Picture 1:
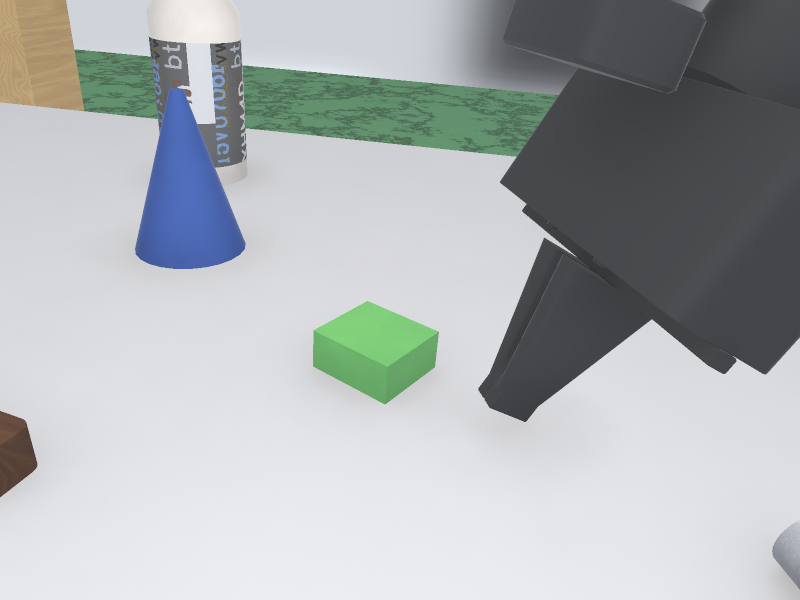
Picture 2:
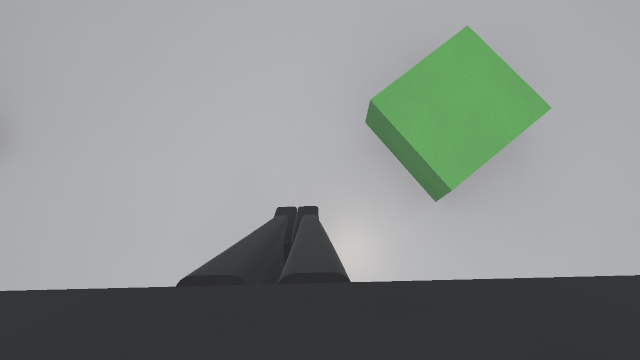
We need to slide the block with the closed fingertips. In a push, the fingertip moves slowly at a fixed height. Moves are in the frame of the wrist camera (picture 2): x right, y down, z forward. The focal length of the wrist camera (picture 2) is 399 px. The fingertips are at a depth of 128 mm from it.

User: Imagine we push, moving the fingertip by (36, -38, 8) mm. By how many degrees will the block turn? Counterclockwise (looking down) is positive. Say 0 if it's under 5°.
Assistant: -22
